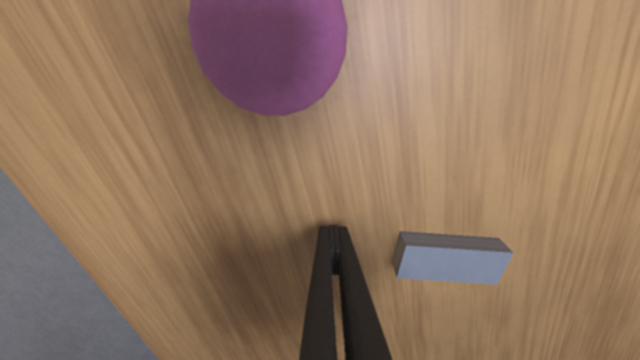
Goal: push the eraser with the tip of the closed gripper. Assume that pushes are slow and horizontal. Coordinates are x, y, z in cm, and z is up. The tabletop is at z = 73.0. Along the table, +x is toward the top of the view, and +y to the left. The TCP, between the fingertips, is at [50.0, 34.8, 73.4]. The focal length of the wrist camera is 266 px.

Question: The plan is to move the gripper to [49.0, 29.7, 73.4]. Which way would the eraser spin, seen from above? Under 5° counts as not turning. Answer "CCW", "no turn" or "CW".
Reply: no turn
